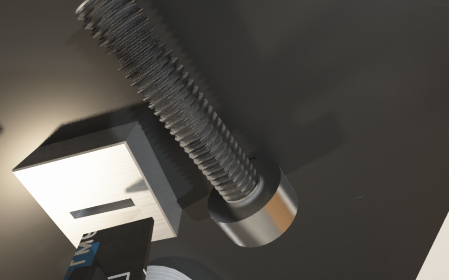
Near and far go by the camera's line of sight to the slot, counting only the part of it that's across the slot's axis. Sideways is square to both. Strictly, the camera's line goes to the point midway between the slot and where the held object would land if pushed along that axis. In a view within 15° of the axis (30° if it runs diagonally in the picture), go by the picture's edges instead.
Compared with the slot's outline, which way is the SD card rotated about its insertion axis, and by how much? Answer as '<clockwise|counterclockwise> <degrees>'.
clockwise 3

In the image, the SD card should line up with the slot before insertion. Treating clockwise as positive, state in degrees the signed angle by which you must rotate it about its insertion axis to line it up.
-3°

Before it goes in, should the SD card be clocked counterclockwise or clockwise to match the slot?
counterclockwise

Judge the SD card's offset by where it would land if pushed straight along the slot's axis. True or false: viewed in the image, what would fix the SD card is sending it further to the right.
False

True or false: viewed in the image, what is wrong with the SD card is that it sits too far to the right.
True

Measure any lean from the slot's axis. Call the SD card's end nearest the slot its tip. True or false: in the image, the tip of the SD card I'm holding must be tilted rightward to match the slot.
True

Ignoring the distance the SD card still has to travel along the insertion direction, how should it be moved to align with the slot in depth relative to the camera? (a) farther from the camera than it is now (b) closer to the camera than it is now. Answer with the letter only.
a

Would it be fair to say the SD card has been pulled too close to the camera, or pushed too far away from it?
pulled

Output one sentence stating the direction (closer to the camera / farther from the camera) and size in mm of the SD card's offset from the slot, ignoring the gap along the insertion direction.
The SD card is 8 mm closer to the camera.

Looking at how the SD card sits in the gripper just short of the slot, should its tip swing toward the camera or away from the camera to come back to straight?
Its tip should swing 4° toward the camera.

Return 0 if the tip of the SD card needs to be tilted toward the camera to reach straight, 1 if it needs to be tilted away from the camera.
0
